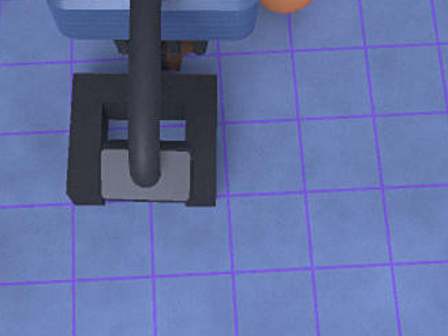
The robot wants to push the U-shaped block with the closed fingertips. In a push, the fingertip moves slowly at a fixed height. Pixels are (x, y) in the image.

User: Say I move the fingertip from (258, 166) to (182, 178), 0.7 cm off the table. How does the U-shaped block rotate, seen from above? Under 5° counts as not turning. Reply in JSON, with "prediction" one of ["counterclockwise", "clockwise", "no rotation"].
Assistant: {"prediction": "clockwise"}
